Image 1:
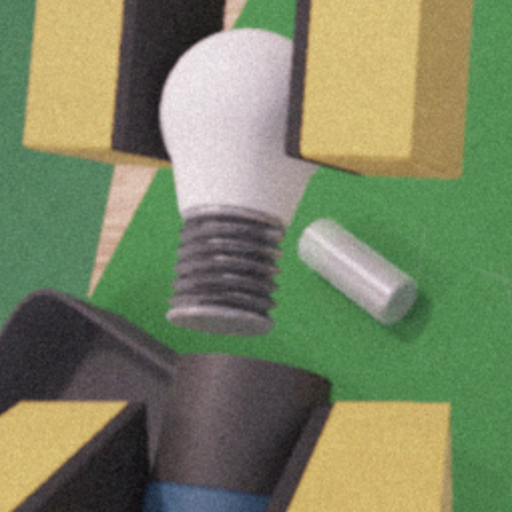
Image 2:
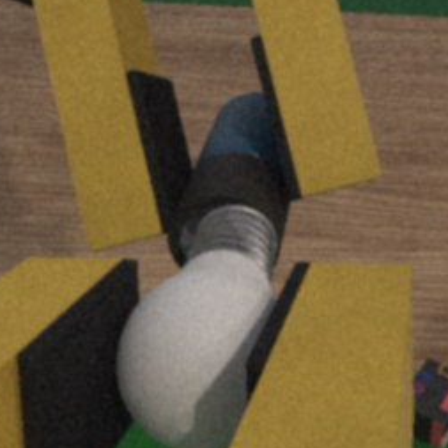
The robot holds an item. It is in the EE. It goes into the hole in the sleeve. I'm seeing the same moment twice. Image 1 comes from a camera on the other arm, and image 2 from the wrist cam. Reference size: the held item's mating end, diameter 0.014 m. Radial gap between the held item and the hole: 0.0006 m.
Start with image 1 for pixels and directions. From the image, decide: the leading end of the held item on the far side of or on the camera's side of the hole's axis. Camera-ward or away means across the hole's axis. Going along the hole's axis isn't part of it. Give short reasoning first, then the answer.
Image 1: leading end at (220, 325), hole at (255, 372)
Image 2: leading end at (237, 238), hole at (223, 244)
Let g be the gap along the axis, d the offset away from image 1's camera, and s the offset to the right in image 1
s ≈ -5.5 mm
In image 1 it looks 5.0 mm out along the axis: 0.99 g - 0.16 d = 5.0
In image 2 it looks 1.9 mm across the axis (right is positive): 0.77 d - 0.64 s = 1.9
Solving: g = 4.7 mm, d = -2.1 mm
Answer: Camera's side
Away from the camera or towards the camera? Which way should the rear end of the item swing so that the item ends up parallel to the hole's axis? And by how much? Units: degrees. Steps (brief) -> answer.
Leading end at (220, 325)
30 mm back along its center line: (250, 110)
If it were straight, that would be at (264, 115)
The difference has a component of 2.3 px towards the camera
At about 3.04 px/mm, that's 2.3 / 3.04 = 0.8 mm
Its rear end leans asin(0.8 / 30) = 2° that way, so its leading end points away from the camera
Answer: Away, 2 degrees
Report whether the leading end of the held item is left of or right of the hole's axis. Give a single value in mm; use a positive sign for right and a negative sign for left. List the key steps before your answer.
Leading end at (220, 325), hole at (255, 372)
Gap along the axis ≈ 4.7 mm
Pushed straight in, it lands at (212, 362)
Its miss has a component of 44.0 px left
Scale that way ≈ 7.98 px/mm
Offset = 44.0 / 7.98 = 5.5 mm
Answer: -5.5
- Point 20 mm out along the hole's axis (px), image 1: (283, 226)
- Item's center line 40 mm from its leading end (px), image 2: (190, 418)
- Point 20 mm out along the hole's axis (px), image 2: (197, 322)
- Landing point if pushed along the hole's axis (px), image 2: (242, 222)
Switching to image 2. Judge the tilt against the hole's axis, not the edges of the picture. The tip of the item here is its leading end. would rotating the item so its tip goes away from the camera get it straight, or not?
no
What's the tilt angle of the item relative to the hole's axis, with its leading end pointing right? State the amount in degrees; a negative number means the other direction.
-1
